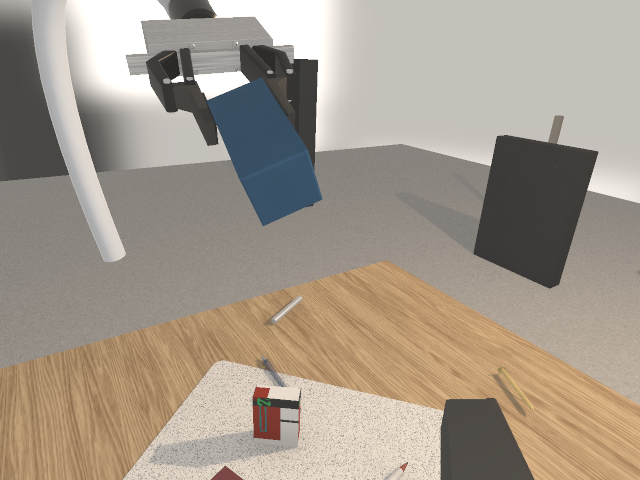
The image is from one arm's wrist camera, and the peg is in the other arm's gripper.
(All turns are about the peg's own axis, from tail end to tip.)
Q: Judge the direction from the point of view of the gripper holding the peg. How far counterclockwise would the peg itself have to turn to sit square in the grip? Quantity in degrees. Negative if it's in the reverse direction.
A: 18.5
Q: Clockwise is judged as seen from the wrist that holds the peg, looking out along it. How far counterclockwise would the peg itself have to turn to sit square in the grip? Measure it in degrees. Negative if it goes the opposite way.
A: 18.5
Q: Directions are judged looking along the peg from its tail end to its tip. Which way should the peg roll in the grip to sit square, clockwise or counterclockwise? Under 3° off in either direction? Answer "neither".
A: Counterclockwise
